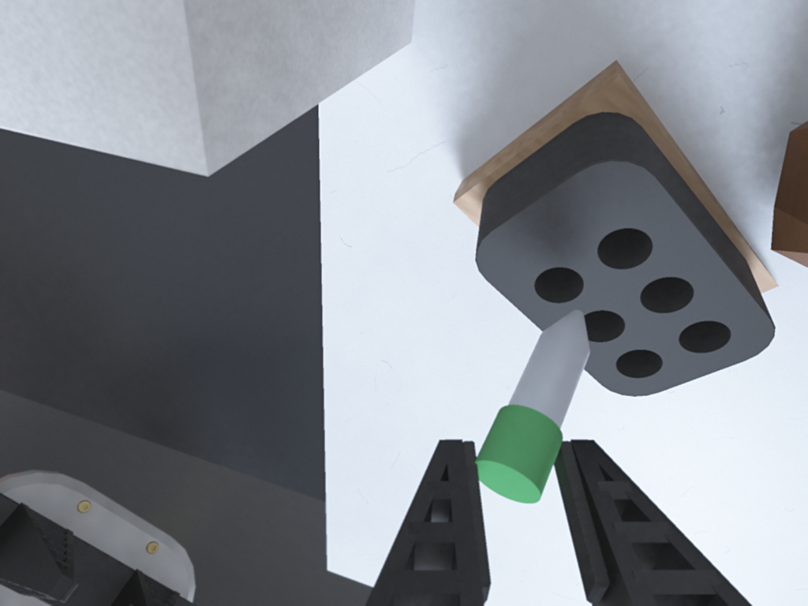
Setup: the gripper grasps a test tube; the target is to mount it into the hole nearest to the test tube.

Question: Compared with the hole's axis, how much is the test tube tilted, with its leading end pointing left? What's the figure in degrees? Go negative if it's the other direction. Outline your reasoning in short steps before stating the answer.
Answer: Leading end at (577, 313)
30 mm back along its center line: (526, 433)
If it were straight, that would be at (586, 439)
The difference has a component of 60.1 px left
At about 6.12 px/mm, that's 60.1 / 6.12 = 9.8 mm
Its rear end leans asin(9.8 / 30) = 19° that way, so its leading end points right
So: -19
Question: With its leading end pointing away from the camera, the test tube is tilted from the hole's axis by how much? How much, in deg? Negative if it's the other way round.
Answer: -2
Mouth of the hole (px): (558, 285)
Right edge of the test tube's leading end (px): (583, 315)
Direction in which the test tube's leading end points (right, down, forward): [0.47, -0.68, 0.56]
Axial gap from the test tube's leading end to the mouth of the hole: 8.9 mm
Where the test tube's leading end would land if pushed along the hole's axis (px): (575, 285)
